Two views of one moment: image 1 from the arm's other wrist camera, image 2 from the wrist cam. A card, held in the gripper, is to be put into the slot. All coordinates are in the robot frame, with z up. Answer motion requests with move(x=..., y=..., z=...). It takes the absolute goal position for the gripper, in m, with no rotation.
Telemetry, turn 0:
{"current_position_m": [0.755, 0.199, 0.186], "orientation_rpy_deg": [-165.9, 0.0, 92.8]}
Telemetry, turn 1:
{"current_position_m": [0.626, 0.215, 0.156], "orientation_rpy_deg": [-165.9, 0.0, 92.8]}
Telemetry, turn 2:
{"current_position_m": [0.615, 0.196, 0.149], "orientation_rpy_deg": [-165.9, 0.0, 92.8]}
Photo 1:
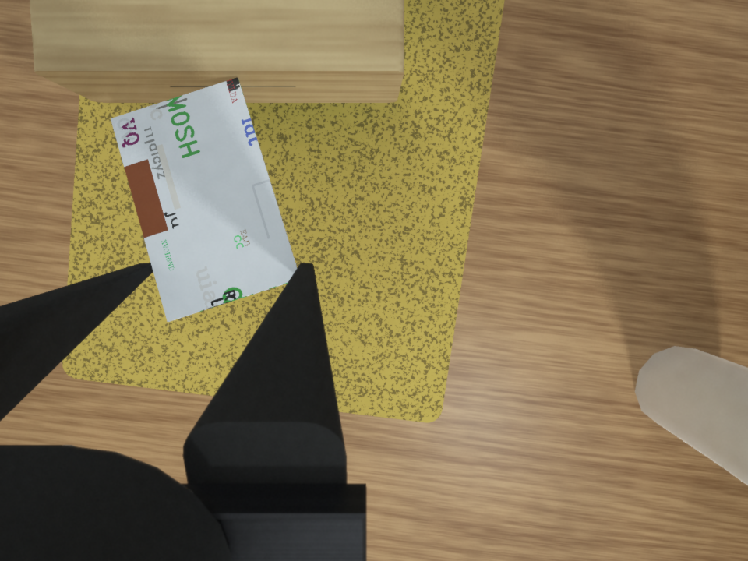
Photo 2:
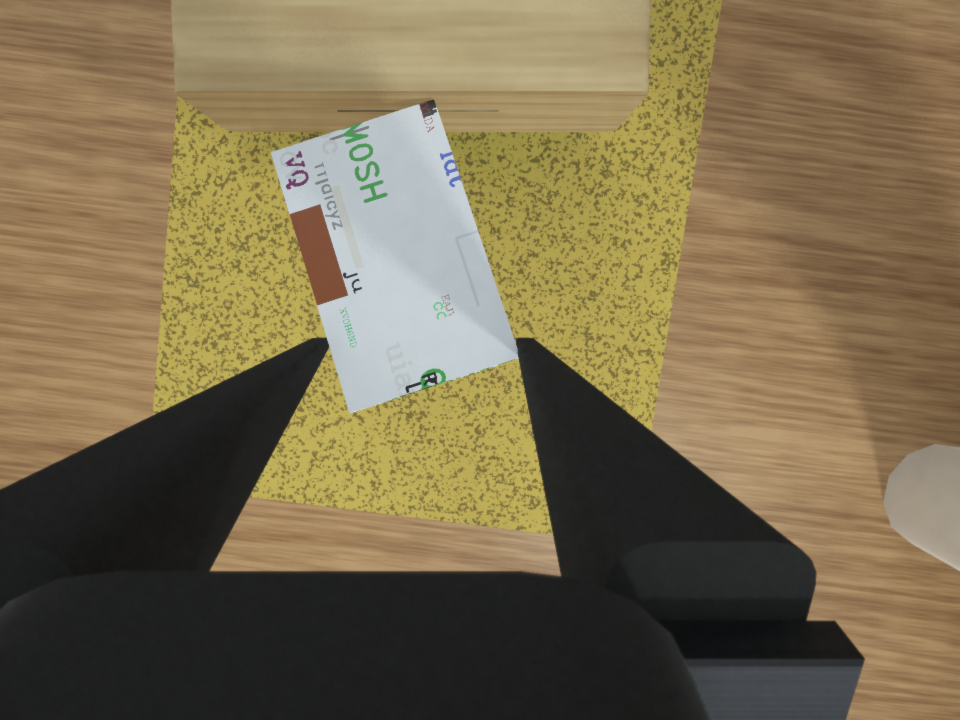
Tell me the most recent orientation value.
[-165.9, 0.0, 92.8]
